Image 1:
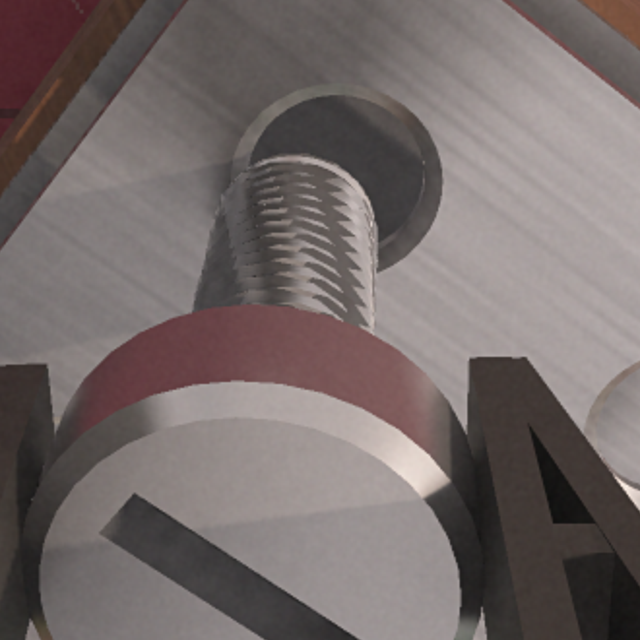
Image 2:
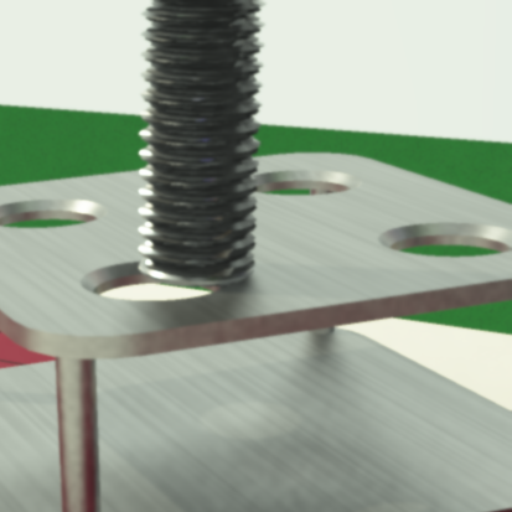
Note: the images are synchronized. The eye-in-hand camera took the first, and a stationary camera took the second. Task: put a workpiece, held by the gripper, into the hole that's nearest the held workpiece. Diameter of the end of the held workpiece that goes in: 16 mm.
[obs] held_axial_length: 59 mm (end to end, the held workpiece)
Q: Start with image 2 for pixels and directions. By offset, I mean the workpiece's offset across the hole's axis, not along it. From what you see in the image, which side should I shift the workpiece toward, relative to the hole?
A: The left

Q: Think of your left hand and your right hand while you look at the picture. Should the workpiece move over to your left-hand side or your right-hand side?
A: It should move over to the left-hand side.

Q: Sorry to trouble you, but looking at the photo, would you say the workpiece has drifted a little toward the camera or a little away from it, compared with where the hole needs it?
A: away

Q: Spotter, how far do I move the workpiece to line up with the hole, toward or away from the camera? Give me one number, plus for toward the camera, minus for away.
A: +1.8 mm

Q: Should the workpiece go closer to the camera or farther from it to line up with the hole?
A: Closer

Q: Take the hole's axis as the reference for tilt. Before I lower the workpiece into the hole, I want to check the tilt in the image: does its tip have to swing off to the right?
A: Yes

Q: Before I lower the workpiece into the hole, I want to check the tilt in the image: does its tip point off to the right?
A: No
